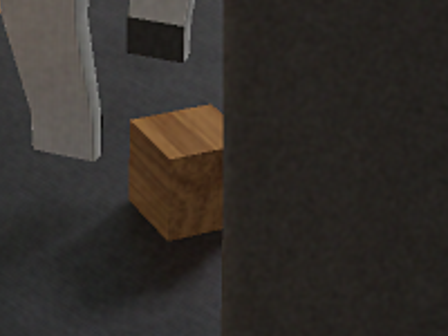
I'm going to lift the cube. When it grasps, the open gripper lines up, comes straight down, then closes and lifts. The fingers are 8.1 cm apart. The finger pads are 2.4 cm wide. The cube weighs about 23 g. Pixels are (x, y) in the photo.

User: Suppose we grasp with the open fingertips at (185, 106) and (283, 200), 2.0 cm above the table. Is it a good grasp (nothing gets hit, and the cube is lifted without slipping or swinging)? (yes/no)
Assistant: yes
